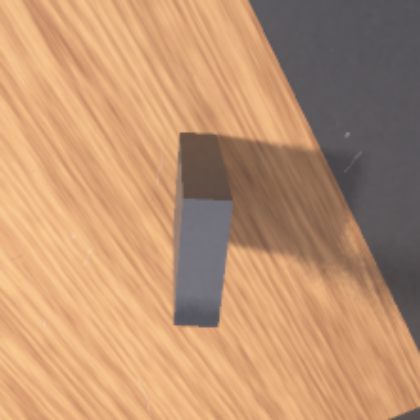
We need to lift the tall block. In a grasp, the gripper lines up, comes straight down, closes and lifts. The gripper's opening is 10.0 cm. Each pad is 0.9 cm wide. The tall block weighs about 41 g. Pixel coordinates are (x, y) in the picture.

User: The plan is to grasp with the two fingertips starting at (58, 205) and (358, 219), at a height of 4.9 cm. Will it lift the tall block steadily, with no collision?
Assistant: Yes
